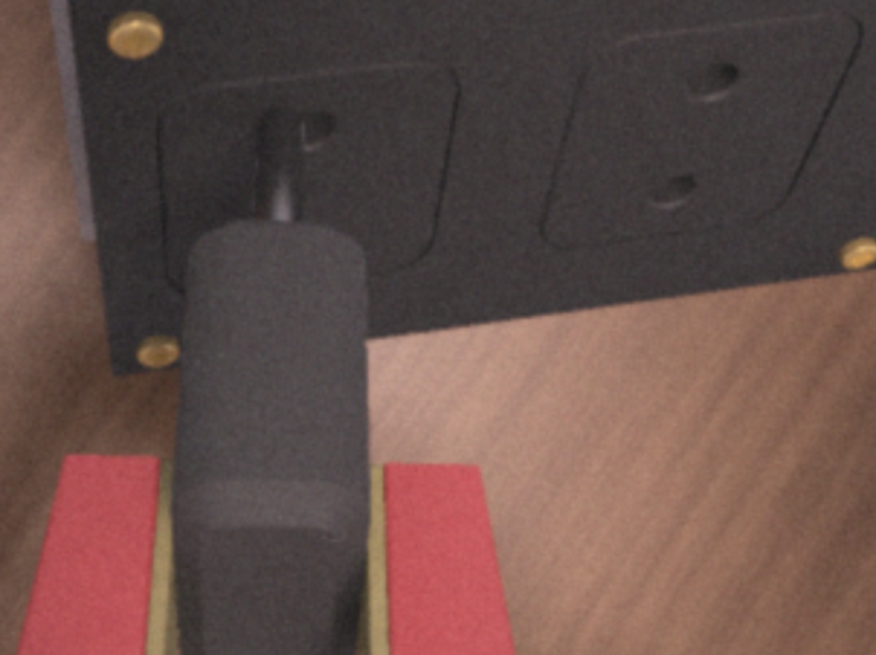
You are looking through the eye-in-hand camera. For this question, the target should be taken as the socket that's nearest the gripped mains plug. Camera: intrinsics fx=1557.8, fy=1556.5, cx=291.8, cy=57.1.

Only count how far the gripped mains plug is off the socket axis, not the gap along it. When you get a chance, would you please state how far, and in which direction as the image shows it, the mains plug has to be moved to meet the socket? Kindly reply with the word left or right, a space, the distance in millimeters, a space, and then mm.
right 2.5 mm
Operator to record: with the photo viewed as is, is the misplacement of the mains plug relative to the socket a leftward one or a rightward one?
Leftward
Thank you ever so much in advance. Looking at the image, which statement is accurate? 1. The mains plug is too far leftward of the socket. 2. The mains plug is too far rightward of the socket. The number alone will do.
1
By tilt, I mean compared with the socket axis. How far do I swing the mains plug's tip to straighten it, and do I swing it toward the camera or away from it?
6°, toward the camera
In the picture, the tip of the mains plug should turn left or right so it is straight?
left
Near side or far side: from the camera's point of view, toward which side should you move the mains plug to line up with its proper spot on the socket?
Far side
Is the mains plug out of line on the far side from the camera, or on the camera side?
On the camera side, 5.3 mm.
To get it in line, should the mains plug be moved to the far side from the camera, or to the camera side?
To the far side from the camera, 5.3 mm.
